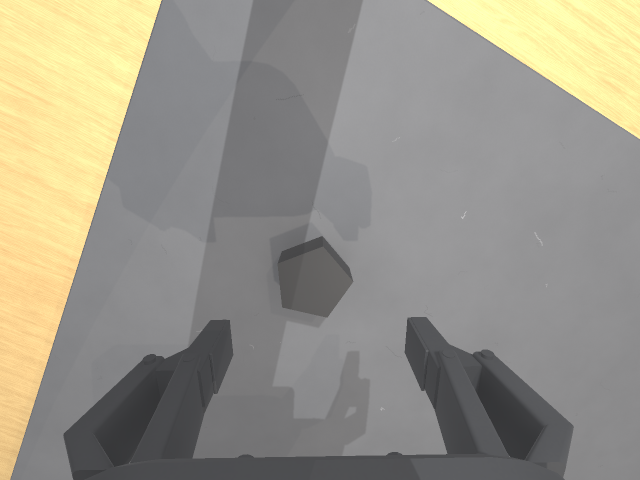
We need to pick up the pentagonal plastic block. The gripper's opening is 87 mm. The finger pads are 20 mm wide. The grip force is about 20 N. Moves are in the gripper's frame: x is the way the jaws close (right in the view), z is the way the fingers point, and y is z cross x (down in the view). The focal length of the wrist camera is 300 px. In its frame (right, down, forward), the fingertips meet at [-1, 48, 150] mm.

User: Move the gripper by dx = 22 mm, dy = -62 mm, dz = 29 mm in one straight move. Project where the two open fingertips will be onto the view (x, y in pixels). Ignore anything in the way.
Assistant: [276, 204] and [438, 203]

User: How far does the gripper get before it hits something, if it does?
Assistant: All the way
